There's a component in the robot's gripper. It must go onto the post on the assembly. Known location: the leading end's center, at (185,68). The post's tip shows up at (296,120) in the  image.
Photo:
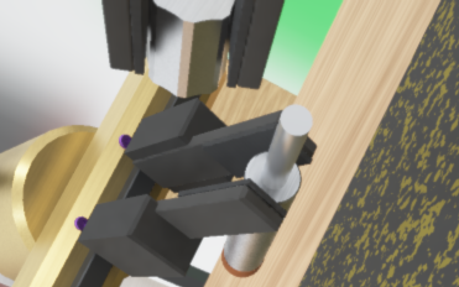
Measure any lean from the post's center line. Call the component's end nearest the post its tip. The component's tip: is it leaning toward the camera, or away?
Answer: toward

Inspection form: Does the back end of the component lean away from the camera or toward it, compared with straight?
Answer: The back end leans 16° away from the camera.

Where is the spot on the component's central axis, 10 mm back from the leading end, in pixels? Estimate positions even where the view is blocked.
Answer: (189,23)

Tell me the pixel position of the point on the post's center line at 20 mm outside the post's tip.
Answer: (317,68)

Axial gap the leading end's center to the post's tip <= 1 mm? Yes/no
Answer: no

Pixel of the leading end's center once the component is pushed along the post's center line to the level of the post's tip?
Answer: (183,105)
